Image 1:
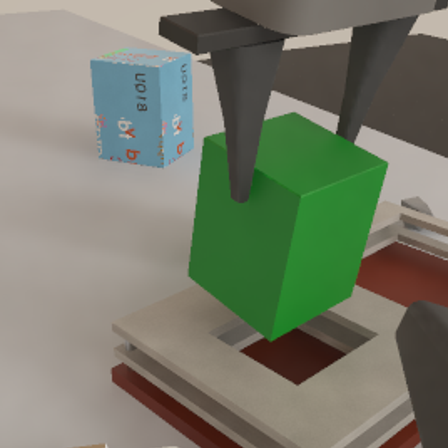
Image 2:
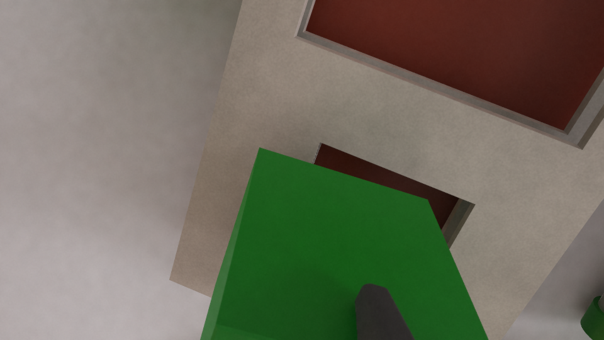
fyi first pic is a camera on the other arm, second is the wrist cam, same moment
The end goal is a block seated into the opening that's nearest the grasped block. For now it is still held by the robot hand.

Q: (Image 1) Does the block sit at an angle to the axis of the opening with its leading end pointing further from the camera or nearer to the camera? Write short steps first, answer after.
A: If it were straight, the block would be seen about 61° from end-on
It's seen about 53° from end-on
Its tail end leans 61 - 53 = 8° nearer to the camera, so its leading end points further from the camera
=> Further
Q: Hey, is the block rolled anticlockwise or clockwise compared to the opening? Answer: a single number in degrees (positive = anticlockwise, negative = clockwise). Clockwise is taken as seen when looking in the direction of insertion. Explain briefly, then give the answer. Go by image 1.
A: Across its leading end, its midline runs from (230,258) to (312,318)
Matched to the opening, that would run from (230,258) to (312,318)
So it's rolled about 0°
=> 0
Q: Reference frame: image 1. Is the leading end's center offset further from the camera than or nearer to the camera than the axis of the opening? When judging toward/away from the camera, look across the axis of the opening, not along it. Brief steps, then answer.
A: Image 1: leading end at (269,287), opening at (293,333)
Image 2: leading end at (315,242), opening at (365,238)
Let g be the gap along the axis, d the offset away from image 1's camera, and s the offset to the right in image 1
s ≈ -11.0 mm
In image 1 it looks 20.0 mm out along the axis: 0.84 g + 0.54 d + 0.01 s = 20.0
In image 2 it looks 4.2 mm out along the axis: 0.51 g - 0.76 d - 0.41 s = 4.2
Solving: g = 16.5 mm, d = 11.5 mm
=> Further
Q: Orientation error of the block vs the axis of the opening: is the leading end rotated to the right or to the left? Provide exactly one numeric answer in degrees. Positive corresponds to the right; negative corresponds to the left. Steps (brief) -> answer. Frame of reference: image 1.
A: Leading end at (269,287)
50 mm back along its center line: (289,190)
If it were straight, that would be at (272,181)
The difference has a component of 17.4 px to the right
At about 2.43 px/mm, that's 17.4 / 2.43 = 7.2 mm
Its tail end leans asin(7.2 / 50) = 8° that way, so its leading end points to the left
=> -8
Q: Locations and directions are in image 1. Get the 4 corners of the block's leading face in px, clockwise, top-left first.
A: (187,276), (269,241), (351,297), (270,342)
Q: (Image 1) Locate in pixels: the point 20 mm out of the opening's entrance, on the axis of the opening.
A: (294,294)
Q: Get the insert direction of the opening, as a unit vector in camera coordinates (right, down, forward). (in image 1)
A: [0.00, 0.89, 0.45]
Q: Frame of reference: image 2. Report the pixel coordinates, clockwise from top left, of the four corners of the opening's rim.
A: (319,142), (475,204), (406,322), (272,266)
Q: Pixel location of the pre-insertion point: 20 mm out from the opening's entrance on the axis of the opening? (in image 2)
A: (360,271)
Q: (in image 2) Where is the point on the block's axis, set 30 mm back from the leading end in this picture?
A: (316,311)
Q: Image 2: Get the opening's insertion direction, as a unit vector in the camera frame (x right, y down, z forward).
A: [0.20, -0.38, 0.90]
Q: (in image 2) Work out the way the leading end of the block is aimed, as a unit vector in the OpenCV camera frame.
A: [0.02, -0.45, 0.89]
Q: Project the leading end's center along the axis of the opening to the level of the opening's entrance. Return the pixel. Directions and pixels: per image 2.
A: (324,218)
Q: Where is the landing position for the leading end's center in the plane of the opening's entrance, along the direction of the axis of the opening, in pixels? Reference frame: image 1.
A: (269,318)
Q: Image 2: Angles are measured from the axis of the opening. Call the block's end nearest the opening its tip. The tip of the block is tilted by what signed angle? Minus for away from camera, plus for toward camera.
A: +2°
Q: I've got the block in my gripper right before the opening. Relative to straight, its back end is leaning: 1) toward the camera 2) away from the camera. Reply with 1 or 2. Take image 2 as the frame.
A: 2
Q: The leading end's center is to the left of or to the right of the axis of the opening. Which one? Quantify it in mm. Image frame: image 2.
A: Left, 15.6 mm
